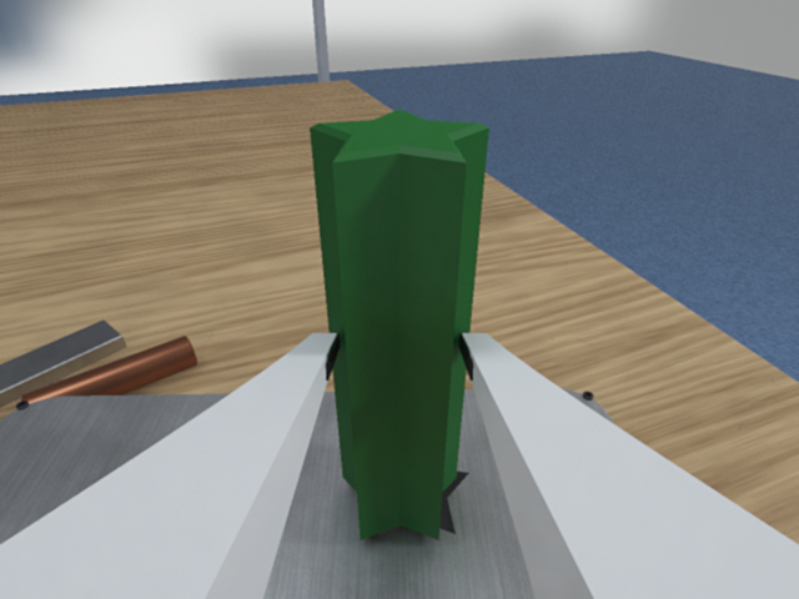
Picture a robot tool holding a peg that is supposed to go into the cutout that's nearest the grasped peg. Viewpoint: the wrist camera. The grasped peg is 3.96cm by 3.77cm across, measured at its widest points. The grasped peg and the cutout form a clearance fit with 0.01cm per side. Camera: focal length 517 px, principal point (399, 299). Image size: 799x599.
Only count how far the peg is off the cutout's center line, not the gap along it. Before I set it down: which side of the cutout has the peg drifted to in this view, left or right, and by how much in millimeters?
Left, 5.2 millimeters
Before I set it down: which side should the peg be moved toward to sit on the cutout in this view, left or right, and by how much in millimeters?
Right, 5.2 millimeters
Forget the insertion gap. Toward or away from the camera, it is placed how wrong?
Too much toward the camera
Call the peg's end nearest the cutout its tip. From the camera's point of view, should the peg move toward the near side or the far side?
Toward the far side.
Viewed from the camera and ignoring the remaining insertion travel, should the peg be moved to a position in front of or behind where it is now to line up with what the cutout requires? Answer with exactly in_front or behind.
behind
